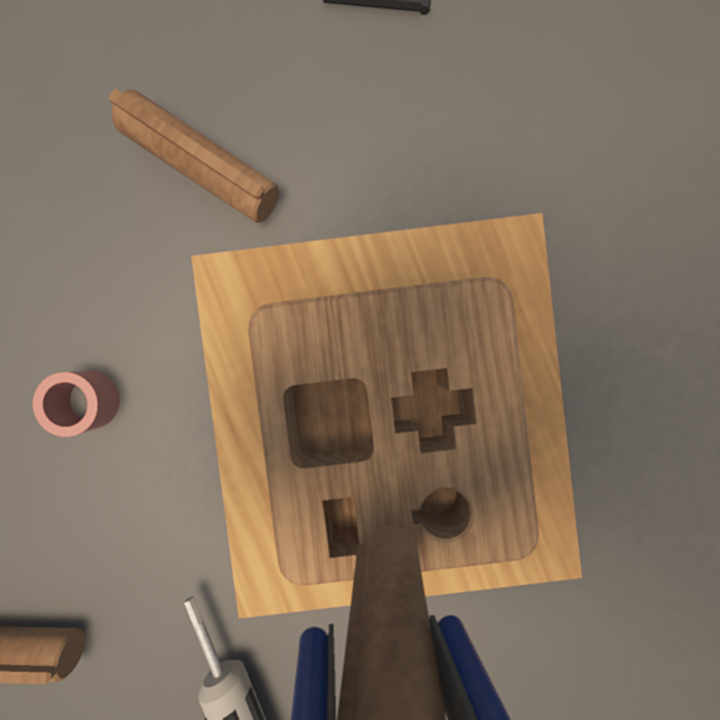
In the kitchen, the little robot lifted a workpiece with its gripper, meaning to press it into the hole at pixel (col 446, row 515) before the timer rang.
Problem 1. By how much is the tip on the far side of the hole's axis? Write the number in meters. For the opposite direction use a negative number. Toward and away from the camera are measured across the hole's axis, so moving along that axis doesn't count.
0.004
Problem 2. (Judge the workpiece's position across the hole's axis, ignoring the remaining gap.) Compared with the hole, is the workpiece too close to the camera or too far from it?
Too far
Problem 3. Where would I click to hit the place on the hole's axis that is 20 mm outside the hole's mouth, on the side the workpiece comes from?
(463, 547)
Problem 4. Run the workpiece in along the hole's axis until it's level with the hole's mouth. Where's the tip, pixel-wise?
(391, 545)
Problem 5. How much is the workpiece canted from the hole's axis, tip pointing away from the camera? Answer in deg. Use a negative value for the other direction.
-1
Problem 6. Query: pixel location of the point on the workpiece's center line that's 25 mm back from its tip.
(394, 605)
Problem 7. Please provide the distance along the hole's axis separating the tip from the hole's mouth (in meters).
0.002
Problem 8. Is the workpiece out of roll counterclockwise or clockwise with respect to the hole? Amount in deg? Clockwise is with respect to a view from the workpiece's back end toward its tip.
5° clockwise
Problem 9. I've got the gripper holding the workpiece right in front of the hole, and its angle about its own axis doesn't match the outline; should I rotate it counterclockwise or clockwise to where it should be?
Rotate it 5° counterclockwise.
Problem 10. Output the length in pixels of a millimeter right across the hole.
3.1
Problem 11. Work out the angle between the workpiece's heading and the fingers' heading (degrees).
9
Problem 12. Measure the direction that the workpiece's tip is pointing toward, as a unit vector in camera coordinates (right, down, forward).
[0.06, -0.06, 1.00]
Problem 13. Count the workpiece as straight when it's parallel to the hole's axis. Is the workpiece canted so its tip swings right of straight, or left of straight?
Right
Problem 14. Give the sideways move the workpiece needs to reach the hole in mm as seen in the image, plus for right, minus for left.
+20 mm
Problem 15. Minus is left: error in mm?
-20 mm
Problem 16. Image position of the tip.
(391, 548)
